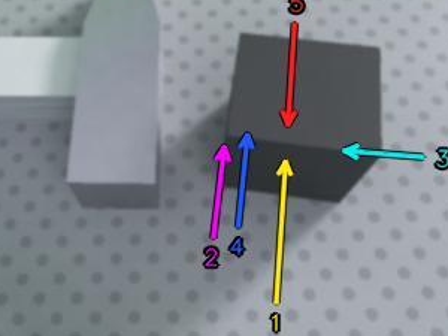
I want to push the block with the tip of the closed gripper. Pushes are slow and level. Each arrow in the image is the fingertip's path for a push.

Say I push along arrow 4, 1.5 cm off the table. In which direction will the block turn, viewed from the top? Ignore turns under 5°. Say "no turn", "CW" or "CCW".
CW
